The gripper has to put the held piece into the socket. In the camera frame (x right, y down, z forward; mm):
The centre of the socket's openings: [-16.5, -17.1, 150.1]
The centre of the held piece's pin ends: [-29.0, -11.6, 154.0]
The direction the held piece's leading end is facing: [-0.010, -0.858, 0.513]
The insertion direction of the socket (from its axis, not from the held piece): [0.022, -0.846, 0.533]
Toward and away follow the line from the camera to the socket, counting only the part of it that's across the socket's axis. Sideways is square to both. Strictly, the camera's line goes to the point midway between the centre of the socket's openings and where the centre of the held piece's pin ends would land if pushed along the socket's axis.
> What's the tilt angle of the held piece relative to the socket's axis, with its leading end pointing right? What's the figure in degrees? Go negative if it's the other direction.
-2
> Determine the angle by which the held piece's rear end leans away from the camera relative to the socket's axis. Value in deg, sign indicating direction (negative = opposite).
1
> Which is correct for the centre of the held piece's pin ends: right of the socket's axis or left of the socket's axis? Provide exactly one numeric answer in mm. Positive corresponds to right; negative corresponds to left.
-11
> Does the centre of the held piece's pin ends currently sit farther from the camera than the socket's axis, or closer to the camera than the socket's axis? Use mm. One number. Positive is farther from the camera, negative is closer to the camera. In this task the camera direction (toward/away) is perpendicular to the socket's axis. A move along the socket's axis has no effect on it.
9
